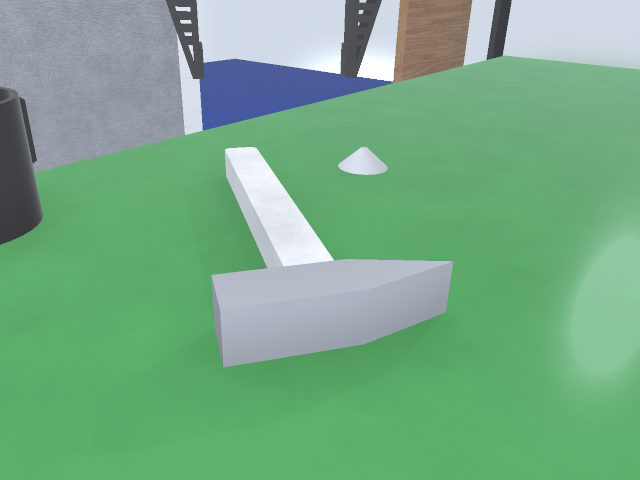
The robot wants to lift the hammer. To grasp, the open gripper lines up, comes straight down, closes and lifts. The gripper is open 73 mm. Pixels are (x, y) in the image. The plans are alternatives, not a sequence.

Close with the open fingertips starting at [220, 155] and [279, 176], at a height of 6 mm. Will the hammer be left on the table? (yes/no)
yes

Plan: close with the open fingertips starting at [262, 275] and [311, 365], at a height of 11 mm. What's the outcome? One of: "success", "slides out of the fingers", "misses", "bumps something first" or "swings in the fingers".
success
